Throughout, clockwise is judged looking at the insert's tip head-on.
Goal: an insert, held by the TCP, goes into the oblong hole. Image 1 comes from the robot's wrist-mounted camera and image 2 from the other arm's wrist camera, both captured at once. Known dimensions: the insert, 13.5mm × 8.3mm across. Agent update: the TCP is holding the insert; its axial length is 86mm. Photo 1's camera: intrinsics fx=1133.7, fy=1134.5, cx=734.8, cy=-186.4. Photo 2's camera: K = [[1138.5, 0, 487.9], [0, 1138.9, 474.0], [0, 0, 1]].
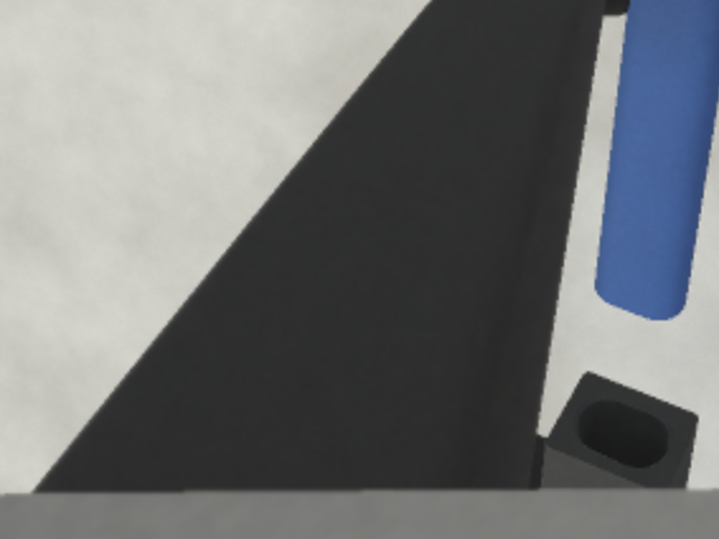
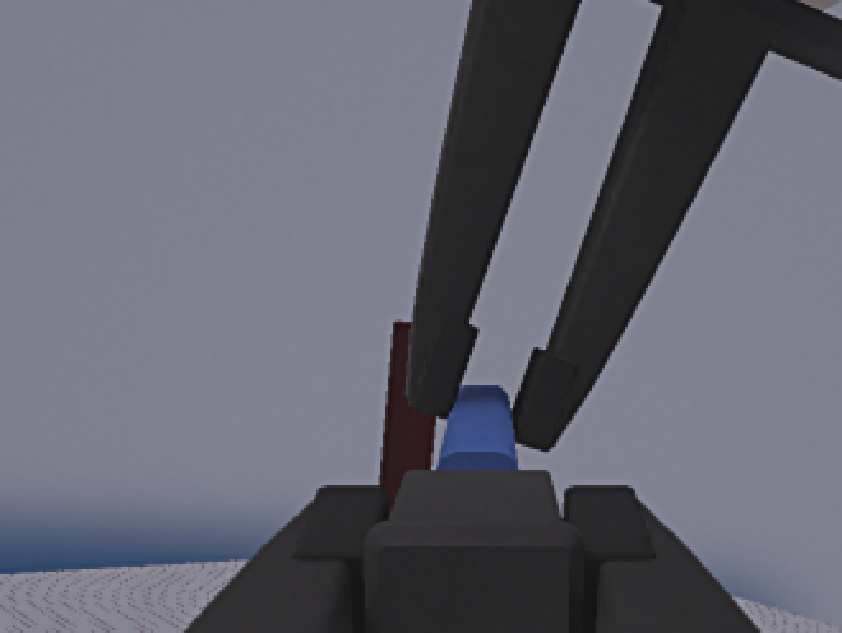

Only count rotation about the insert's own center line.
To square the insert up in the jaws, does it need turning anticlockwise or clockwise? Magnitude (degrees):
clockwise, 19 degrees
